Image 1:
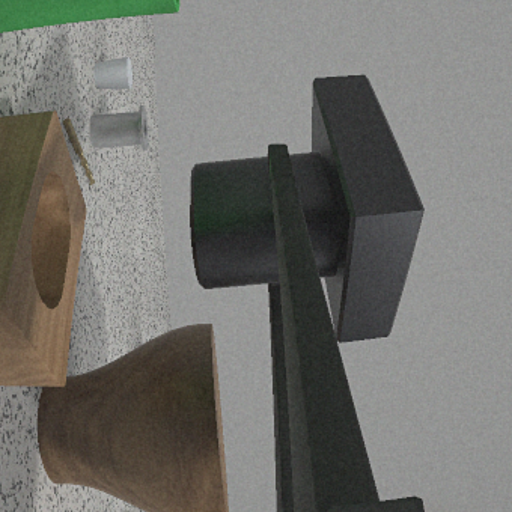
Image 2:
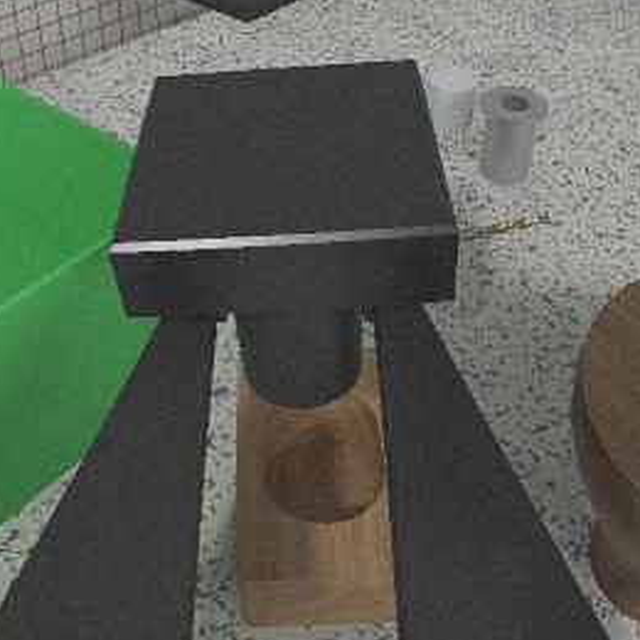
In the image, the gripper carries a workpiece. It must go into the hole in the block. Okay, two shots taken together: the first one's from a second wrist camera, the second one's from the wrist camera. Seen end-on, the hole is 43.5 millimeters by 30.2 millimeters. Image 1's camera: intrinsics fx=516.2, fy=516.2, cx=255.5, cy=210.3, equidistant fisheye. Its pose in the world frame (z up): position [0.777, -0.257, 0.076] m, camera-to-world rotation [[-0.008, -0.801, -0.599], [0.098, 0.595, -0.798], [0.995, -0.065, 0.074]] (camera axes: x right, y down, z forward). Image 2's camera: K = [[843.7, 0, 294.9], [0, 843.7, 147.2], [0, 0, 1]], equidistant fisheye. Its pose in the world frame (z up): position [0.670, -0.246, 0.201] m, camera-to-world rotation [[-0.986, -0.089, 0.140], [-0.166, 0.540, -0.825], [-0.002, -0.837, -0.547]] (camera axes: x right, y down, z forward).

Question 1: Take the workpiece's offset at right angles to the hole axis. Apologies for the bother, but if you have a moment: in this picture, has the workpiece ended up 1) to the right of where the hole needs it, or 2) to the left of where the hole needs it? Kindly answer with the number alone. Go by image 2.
2

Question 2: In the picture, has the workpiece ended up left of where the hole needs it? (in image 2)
Yes

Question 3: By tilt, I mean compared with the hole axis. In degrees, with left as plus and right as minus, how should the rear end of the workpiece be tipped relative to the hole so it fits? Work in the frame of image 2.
-4°

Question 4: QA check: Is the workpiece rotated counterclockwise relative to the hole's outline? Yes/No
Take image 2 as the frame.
No

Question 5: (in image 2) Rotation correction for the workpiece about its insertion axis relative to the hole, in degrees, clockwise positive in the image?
-2

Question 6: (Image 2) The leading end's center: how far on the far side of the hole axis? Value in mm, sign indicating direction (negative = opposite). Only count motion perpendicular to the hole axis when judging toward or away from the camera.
-3

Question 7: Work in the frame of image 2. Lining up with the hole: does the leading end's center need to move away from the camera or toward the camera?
Away

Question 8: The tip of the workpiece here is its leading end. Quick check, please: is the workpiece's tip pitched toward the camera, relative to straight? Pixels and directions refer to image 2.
No
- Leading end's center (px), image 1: (196, 224)
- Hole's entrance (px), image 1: (53, 238)
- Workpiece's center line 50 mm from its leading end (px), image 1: (375, 207)
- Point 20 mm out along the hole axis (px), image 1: (118, 234)
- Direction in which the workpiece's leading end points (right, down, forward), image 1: [-1.00, 0.10, 0.00]
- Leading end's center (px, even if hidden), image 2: (303, 342)
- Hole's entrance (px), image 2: (322, 451)
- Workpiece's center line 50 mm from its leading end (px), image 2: (283, 149)
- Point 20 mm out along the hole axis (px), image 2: (324, 401)
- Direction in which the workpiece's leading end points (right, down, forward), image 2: [0.07, 0.82, 0.57]
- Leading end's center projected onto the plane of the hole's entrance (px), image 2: (302, 460)
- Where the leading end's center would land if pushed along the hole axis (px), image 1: (46, 234)

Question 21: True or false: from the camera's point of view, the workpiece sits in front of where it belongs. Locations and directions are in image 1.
True

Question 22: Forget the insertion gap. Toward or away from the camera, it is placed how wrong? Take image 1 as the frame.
Too much toward the camera
